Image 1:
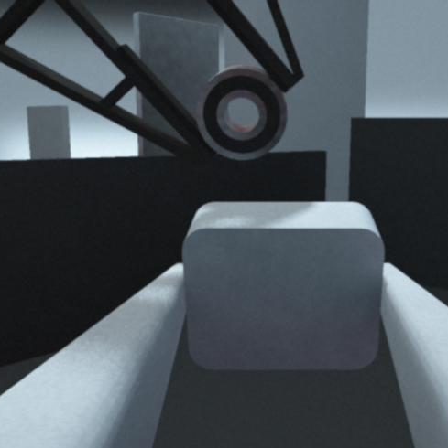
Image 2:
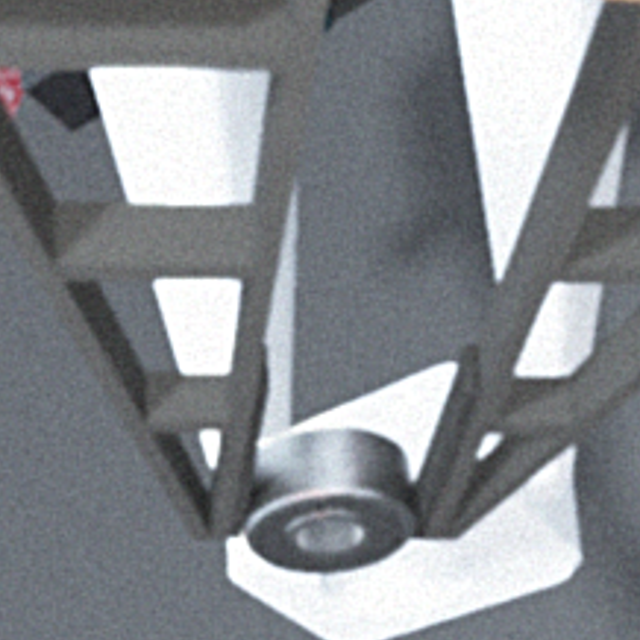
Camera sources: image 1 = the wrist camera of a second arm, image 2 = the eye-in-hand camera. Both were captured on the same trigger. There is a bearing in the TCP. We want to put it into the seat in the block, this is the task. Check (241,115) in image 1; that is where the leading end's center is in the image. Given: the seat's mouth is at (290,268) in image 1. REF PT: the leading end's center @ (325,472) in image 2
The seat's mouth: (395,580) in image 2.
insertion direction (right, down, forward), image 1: [0.00, 0.37, -0.93]
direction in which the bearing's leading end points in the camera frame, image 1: [0.00, 0.37, -0.93]
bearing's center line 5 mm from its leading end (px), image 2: (328,514)
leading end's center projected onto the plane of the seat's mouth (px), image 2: (324,447)
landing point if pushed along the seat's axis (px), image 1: (240,118)
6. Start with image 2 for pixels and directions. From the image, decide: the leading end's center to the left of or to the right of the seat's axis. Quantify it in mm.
left, 7 mm
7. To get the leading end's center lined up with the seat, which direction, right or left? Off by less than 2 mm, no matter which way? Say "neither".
right
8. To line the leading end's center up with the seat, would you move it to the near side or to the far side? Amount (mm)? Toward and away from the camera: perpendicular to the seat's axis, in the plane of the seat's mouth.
far side, 31 mm
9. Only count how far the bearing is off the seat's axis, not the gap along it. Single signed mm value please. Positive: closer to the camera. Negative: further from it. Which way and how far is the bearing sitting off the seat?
31
